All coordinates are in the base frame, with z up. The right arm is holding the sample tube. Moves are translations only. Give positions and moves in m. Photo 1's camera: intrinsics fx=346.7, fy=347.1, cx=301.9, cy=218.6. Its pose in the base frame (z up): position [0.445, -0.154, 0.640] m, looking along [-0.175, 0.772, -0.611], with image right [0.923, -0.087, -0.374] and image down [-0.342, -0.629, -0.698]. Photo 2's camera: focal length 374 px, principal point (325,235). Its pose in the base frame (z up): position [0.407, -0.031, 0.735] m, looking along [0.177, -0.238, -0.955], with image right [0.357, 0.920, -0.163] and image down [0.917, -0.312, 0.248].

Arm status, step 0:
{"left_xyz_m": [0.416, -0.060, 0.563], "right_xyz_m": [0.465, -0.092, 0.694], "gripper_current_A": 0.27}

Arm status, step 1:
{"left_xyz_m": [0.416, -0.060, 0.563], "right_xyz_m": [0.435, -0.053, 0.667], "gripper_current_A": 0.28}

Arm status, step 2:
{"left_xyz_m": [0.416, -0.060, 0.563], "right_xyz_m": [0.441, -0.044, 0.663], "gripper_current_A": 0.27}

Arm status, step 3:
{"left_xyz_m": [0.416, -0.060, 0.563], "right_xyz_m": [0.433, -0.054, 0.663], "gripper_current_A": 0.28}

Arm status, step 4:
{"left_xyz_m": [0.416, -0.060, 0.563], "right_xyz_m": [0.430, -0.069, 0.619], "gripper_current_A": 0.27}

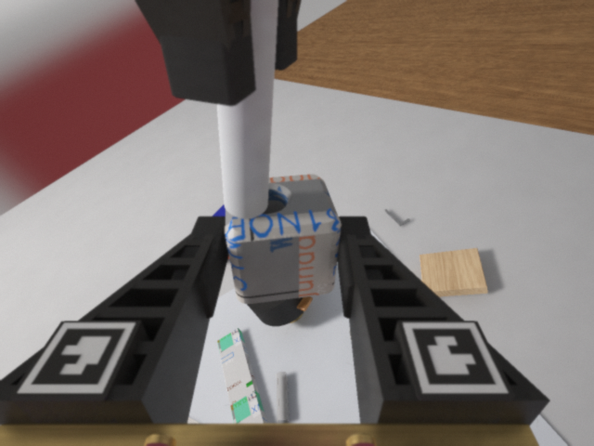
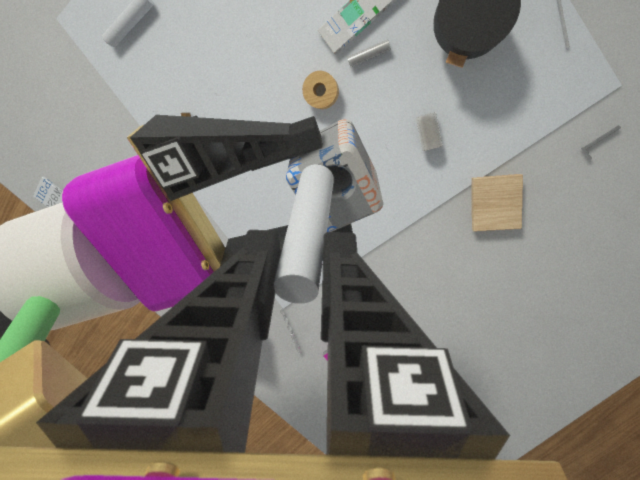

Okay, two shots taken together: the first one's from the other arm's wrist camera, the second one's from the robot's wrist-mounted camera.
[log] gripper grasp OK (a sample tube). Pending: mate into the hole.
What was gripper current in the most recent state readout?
0.27 A
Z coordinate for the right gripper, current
0.619
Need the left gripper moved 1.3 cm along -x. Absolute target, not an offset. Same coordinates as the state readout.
[0.403, -0.060, 0.563]
